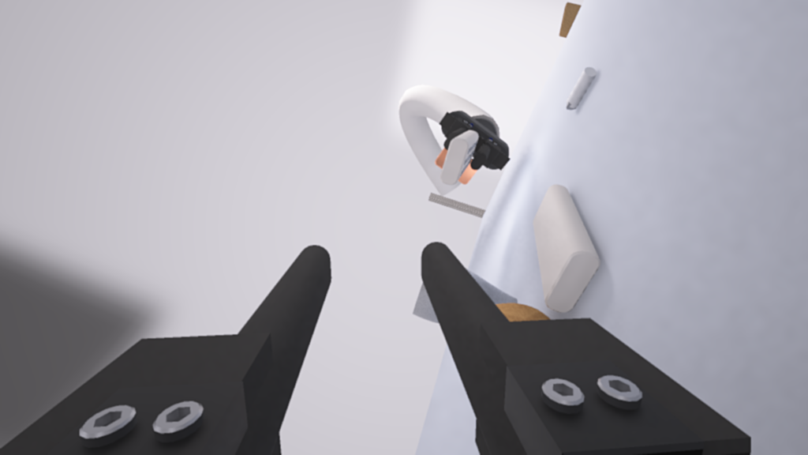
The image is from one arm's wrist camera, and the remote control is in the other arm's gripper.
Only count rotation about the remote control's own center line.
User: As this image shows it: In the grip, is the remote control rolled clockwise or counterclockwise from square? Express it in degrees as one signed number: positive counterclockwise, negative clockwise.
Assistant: 19
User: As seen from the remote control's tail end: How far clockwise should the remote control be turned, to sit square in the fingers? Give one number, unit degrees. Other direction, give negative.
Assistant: -19
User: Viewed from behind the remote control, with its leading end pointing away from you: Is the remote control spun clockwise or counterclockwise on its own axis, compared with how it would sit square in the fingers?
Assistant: Clockwise
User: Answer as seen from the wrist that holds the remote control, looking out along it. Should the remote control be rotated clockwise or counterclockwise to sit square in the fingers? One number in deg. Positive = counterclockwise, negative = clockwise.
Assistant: 19
